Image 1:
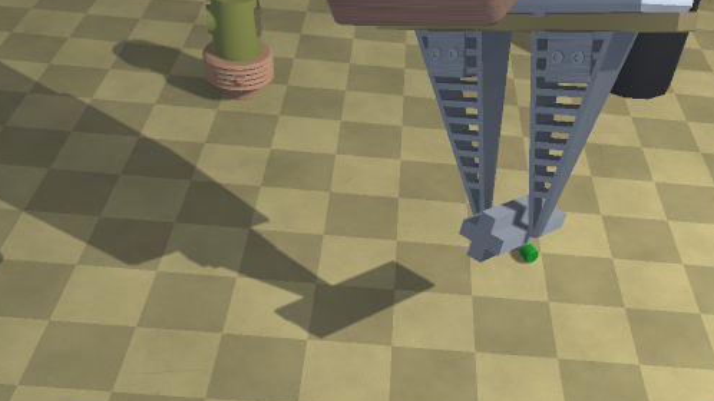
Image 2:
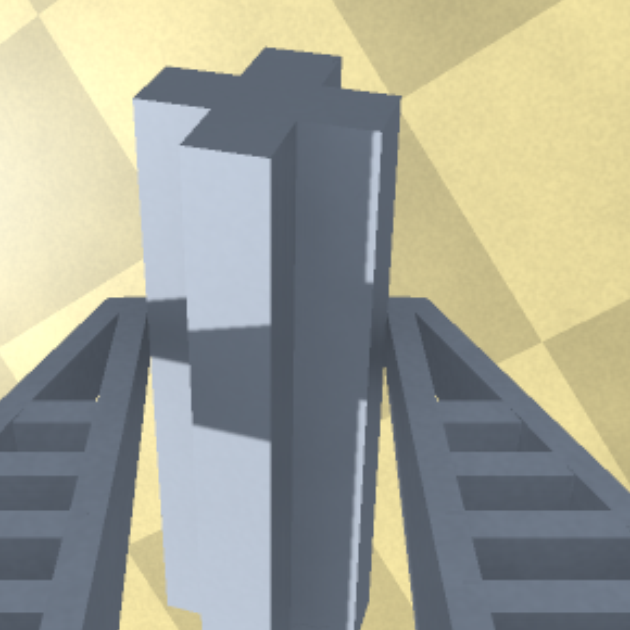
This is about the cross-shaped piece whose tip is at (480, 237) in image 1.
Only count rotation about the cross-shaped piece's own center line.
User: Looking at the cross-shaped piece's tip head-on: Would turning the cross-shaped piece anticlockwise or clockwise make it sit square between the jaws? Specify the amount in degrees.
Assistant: Anticlockwise, 18°
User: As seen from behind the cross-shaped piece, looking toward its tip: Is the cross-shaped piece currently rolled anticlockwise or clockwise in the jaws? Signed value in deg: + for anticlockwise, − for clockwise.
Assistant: 18
